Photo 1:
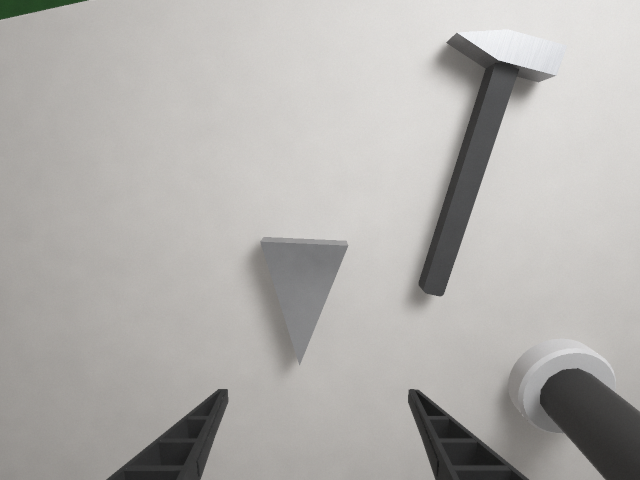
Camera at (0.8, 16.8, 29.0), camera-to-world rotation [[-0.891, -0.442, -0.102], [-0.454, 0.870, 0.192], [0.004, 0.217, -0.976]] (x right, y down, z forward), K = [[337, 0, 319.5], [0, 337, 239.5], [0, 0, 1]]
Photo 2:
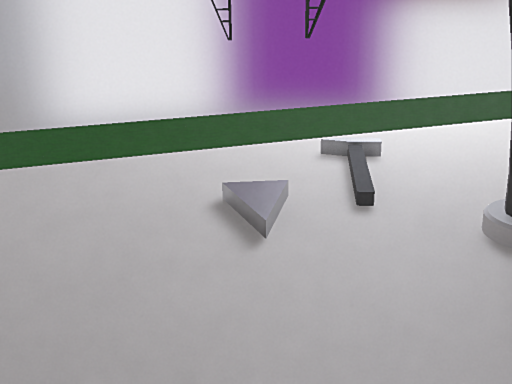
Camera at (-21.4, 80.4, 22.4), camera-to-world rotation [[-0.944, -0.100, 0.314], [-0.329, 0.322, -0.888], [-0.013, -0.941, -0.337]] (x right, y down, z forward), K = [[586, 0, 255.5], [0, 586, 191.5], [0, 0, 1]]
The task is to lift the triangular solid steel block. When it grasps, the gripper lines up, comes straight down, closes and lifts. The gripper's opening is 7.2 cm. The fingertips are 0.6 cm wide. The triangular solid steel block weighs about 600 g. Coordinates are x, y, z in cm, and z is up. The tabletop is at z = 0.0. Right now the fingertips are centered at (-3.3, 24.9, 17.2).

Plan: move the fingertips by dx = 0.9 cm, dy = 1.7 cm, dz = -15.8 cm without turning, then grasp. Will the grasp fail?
No

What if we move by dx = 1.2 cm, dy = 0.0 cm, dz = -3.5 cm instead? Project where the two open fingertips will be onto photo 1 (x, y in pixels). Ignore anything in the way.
(224, 338) and (368, 338)

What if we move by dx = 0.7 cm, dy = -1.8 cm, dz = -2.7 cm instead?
(245, 320) and (400, 321)

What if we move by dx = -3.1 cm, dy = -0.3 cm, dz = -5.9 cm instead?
(306, 344) and (431, 344)

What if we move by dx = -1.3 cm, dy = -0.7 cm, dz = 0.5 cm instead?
(262, 403) and (448, 403)

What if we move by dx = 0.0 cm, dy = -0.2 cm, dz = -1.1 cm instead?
(236, 375) and (403, 375)

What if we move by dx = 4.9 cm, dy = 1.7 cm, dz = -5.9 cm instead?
(164, 315) and (291, 315)

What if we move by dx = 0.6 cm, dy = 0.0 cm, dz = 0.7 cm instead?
(208, 402) and (399, 402)

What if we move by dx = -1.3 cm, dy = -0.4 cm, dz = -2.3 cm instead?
(269, 367) and (423, 367)
